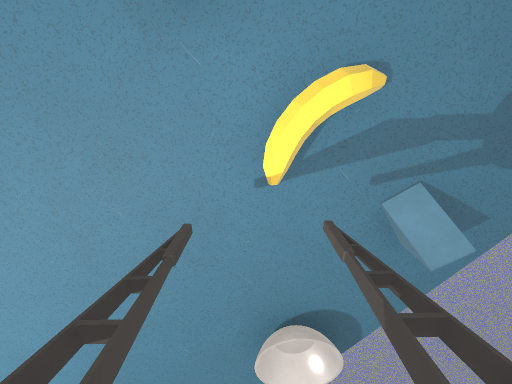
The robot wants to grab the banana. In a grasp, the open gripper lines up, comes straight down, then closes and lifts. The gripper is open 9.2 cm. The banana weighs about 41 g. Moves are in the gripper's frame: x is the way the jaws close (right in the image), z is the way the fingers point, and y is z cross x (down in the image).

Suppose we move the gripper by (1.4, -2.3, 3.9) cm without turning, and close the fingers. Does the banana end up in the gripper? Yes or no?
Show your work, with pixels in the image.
Open fingertips: (218, 178) and (327, 176)
Their height above the table: 1.1 cm
Way in: clear.
The fingers overlap it by 0.4 cm from their tips.
They meet a corner or a slope.
That's too steep for friction to hold.
Answer: No

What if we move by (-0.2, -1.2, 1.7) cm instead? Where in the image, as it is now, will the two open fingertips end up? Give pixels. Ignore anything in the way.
(194, 202) and (314, 199)

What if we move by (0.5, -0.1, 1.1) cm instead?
(203, 218) and (325, 216)

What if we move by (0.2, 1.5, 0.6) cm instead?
(199, 240) and (320, 237)

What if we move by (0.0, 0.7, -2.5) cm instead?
(181, 260) and (335, 257)

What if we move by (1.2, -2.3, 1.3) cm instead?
(209, 191) and (337, 188)

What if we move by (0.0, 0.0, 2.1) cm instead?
(200, 214) and (314, 211)

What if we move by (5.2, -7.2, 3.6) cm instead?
(263, 115) and (388, 112)
